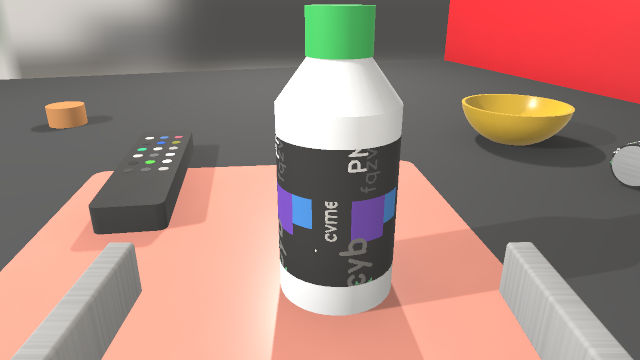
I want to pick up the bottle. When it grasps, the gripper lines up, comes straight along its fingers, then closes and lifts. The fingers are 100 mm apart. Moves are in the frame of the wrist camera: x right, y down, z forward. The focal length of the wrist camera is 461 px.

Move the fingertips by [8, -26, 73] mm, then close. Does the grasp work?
Yes
